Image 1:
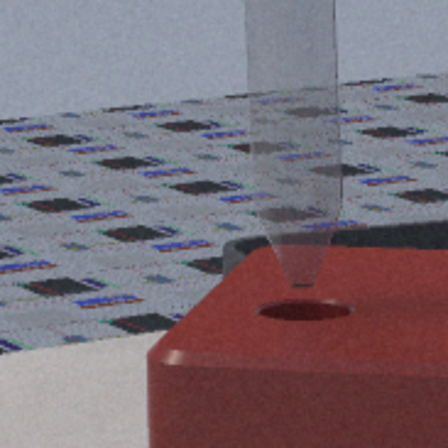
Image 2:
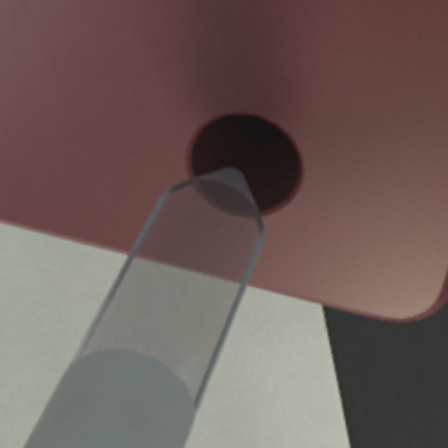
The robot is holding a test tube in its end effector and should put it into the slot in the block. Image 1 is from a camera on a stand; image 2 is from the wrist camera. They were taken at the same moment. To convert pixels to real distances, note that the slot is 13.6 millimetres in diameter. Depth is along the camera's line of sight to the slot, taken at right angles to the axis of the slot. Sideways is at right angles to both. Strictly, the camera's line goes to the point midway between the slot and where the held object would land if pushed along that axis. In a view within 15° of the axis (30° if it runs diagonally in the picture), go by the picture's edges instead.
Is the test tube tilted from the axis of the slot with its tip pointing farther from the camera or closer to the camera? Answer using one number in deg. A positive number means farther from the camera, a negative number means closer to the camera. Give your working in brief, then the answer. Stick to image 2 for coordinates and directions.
Tip at (231, 179)
30 mm back along its center line: (166, 318)
If it were straight, that would be at (173, 308)
The difference has a component of 12.5 px farther from the camera
At about 8.04 px/mm, that's 12.5 / 8.04 = 1.6 mm
Its tail end leans asin(1.6 / 30) = 3° that way, so its tip points closer to the camera
Answer: -3
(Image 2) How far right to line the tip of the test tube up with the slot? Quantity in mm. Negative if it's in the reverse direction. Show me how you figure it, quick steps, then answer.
Tip at (231, 179), slot at (244, 165)
Gap along the axis ≈ 3.3 mm
Pushed straight in, it lands at (236, 167)
Its miss has a component of 6.8 px left
Scale that way ≈ 8.23 px/mm
Offset = 6.8 / 8.23 = 0.8 mm
Answer: +0.8
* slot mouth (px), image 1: (304, 309)
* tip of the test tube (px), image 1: (302, 285)
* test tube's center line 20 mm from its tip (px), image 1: (296, 148)
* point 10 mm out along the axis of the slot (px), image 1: (304, 241)
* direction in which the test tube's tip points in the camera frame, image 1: [0.07, 0.94, 0.32]
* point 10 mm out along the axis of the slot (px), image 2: (228, 202)
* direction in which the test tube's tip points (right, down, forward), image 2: [0.02, -0.50, 0.87]
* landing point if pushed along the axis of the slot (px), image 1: (302, 307)
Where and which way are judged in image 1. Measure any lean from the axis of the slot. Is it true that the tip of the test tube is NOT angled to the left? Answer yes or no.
yes
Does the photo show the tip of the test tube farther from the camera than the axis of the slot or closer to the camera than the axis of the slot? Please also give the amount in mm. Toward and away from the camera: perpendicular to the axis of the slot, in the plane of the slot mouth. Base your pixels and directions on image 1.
1.0 mm farther
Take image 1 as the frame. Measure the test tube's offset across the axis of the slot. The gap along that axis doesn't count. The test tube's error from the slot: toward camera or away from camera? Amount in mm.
Away from camera, 1.0 mm.
